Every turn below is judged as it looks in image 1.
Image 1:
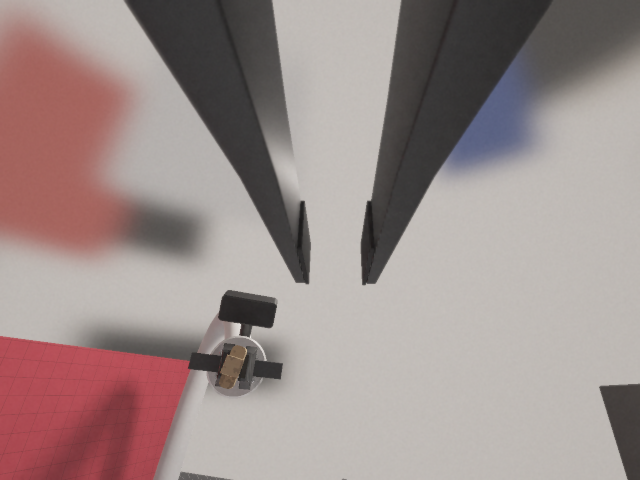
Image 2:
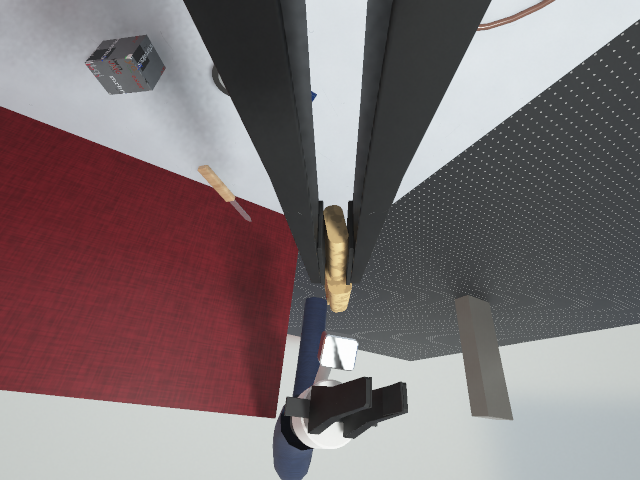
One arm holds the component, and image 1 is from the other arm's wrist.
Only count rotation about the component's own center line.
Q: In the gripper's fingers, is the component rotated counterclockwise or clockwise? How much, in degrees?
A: clockwise, 11 degrees
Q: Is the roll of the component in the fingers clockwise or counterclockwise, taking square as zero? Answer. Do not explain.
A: clockwise
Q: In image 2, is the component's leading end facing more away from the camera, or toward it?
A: away
